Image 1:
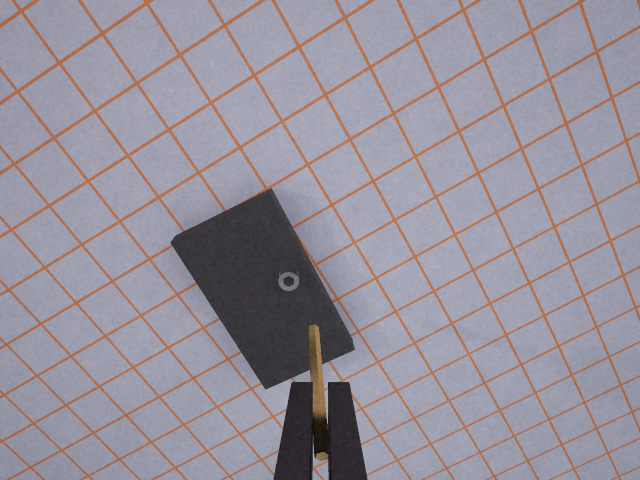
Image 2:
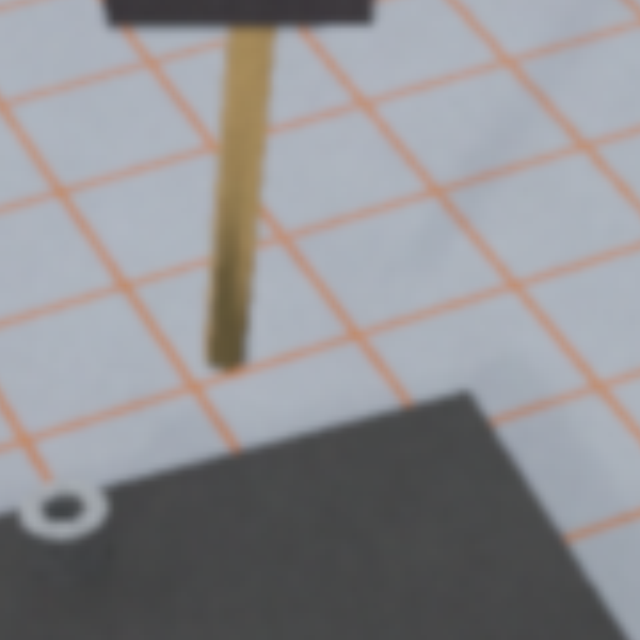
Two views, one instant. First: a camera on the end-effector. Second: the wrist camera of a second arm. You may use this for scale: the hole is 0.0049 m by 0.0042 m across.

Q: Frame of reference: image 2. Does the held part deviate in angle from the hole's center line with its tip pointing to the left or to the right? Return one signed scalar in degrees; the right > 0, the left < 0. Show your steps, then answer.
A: Tip at (224, 360)
30 mm back along its center line: (245, 98)
If it were straight, that would be at (206, 95)
The difference has a component of 38.7 px to the right
At about 11.33 px/mm, that's 38.7 / 11.33 = 3.4 mm
Its tail end leans asin(3.4 / 30) = 7° that way, so its tip points to the left
Answer: -7

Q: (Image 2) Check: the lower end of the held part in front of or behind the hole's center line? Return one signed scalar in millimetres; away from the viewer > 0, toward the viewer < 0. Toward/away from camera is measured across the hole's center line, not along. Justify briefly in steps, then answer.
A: Image 2: tip at (224, 360), hole at (63, 508)
Image 1: tip at (313, 328), hole at (288, 281)
Let g be the gap along the axis, d the offset away from image 2's camera, and s the offset to the right in image 2
s ≈ 16.7 mm
In image 2 it looks 12.2 mm out along the axis: 0.74 g + 0.67 d - 0.03 s = 12.2
In image 1 it looks 10.3 mm across the axis (right is positive): 0.97 d + 0.25 s = 10.3
Solving: g = 11.4 mm, d = 6.3 mm
Answer: 6.3

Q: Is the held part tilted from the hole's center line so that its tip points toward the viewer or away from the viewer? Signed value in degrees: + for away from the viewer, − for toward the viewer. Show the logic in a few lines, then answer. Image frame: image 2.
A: If it were straight, the held part would be seen about 51° from end-on
It's seen about 50° from end-on
Its tail end leans 51 - 50 = 1° toward the viewer, so its tip points away from the viewer
Answer: 1

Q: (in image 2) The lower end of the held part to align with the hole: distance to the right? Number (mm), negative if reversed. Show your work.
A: Tip at (224, 360), hole at (63, 508)
Gap along the axis ≈ 11.3 mm
Pushed straight in, it lands at (229, 450)
Its miss has a component of 171.3 px to the right
Scale that way ≈ 10.26 px/mm
Offset = 171.3 / 10.26 = 16.7 mm
Answer: -16.7
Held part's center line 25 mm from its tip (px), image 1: (316, 373)
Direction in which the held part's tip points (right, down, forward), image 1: [-0.06, -0.43, 0.90]
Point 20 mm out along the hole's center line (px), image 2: (43, 346)
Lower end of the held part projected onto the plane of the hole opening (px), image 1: (312, 314)

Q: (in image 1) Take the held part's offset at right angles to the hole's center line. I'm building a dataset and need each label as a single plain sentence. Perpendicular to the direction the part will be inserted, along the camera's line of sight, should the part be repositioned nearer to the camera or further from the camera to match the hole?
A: It should be repositioned nearer to the camera.

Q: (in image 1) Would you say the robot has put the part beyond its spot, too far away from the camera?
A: Yes
